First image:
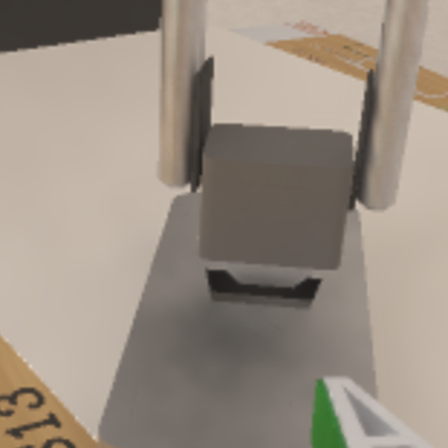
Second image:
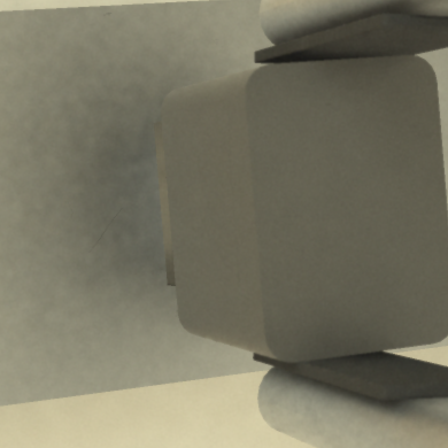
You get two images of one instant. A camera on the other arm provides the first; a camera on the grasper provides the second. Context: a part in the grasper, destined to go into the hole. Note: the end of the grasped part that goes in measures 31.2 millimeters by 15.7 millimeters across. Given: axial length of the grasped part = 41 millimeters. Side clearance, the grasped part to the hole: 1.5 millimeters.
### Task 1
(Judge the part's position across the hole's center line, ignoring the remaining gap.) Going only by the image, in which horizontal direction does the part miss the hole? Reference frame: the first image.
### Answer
Rightward
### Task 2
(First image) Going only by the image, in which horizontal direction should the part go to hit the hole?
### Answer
Leftward
